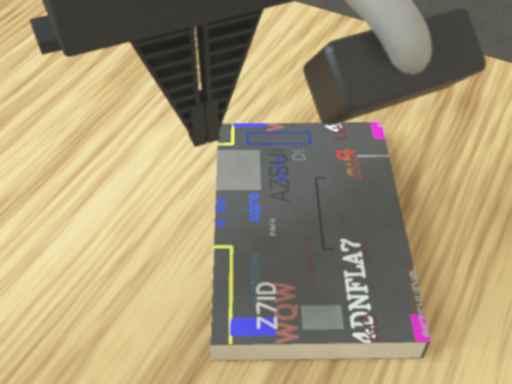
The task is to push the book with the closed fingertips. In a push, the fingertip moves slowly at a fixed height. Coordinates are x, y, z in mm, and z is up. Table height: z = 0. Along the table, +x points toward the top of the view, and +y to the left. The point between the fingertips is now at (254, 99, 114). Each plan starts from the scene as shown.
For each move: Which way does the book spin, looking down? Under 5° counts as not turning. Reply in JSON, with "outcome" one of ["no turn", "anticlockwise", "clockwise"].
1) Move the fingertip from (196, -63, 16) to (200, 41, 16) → {"outcome": "clockwise"}
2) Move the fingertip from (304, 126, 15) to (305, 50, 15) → {"outcome": "clockwise"}
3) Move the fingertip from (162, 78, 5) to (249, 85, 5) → {"outcome": "clockwise"}
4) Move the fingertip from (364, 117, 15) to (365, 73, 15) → {"outcome": "clockwise"}
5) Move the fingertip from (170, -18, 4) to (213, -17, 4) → {"outcome": "anticlockwise"}
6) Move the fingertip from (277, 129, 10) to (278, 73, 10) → {"outcome": "no turn"}
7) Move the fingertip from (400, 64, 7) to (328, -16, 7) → {"outcome": "clockwise"}
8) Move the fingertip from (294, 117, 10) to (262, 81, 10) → {"outcome": "anticlockwise"}
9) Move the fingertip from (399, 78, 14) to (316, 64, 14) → {"outcome": "anticlockwise"}
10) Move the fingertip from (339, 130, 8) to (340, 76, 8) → {"outcome": "clockwise"}
